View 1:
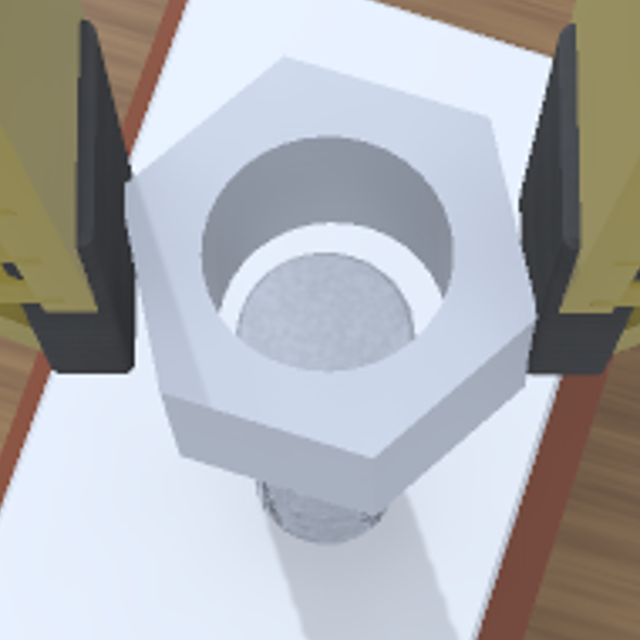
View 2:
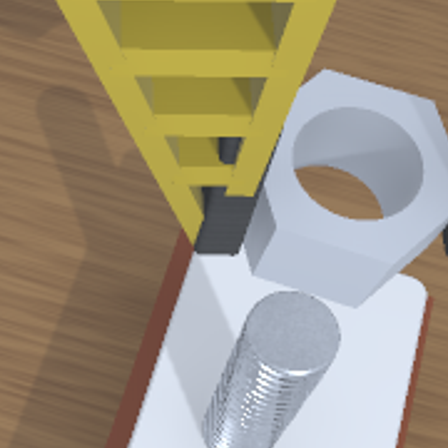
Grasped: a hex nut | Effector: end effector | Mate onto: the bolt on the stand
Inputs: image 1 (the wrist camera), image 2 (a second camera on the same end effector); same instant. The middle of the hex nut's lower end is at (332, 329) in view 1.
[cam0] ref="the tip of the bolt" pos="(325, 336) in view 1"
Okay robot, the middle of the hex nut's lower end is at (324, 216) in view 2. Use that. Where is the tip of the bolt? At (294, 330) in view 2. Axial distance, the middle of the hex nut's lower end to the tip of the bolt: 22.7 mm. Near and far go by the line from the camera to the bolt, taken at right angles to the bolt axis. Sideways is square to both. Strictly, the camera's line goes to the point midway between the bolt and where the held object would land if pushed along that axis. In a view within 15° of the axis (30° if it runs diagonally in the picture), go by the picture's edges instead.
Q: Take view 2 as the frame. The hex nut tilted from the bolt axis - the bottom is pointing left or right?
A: Left
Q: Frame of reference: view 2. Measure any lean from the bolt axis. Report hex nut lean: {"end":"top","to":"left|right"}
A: {"end":"top","to":"right"}
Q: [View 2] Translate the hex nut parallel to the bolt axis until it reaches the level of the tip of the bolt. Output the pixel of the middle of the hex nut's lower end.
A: (286, 293)
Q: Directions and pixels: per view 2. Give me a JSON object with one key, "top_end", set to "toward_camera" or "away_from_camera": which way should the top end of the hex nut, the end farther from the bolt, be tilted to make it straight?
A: {"top_end": "away_from_camera"}
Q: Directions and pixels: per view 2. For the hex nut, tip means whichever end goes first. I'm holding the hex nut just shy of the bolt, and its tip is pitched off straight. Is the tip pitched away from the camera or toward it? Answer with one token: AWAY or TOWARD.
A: AWAY
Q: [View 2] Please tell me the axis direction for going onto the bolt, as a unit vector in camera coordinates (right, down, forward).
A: [0.00, 0.40, 0.92]
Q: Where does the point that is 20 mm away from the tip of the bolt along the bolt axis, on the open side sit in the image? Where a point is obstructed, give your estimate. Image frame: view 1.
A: (324, 252)
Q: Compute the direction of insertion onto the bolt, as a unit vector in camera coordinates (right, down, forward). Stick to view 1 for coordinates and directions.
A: [-0.03, 0.16, 0.99]
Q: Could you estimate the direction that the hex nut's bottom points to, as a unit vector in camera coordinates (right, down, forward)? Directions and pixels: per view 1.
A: [-0.01, 0.22, 0.98]
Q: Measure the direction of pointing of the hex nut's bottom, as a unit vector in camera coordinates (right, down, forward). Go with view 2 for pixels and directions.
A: [-0.03, 0.34, 0.94]
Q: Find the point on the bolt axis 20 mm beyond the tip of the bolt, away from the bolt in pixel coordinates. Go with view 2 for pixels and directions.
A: (328, 268)
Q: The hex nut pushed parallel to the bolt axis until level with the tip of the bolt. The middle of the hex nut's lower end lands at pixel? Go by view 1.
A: (332, 414)
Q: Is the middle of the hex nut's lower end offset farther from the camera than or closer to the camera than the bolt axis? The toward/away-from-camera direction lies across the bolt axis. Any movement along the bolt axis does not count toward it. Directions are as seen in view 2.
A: Farther
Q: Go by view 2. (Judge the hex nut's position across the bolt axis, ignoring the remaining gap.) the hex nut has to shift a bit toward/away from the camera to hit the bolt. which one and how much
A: toward, 5.8 mm
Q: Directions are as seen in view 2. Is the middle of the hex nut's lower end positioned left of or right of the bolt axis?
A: Left
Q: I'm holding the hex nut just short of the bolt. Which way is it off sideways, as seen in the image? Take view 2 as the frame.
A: Left.
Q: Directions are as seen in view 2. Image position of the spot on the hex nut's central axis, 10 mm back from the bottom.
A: (348, 177)
